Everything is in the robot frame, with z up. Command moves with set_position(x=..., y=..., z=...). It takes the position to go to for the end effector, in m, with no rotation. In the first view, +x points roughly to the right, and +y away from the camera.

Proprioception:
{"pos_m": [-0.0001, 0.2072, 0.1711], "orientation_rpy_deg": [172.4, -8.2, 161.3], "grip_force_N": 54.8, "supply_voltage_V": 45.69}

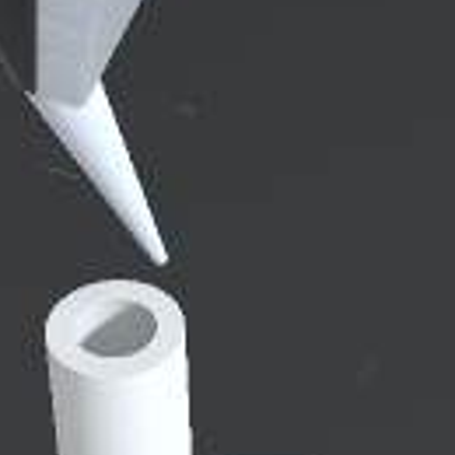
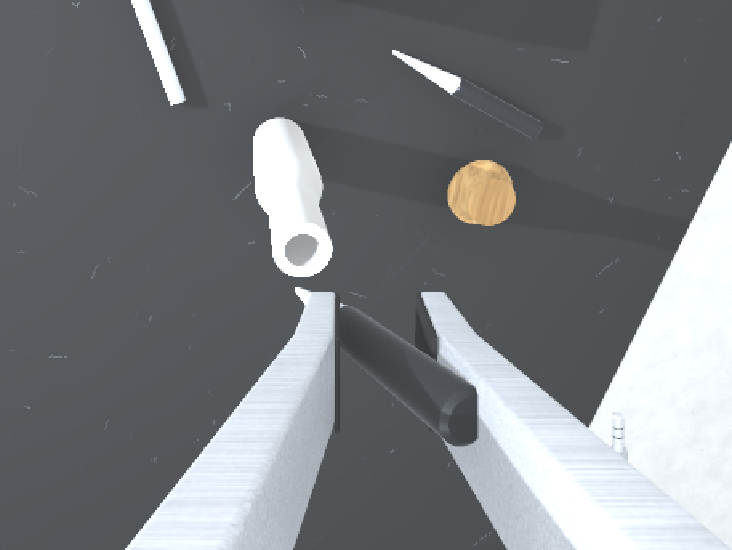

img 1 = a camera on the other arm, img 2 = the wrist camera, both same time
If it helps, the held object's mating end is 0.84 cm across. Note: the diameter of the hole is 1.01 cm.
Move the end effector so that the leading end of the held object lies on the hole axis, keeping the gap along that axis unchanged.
set_position(x=-0.0055, y=0.1971, z=0.1711)
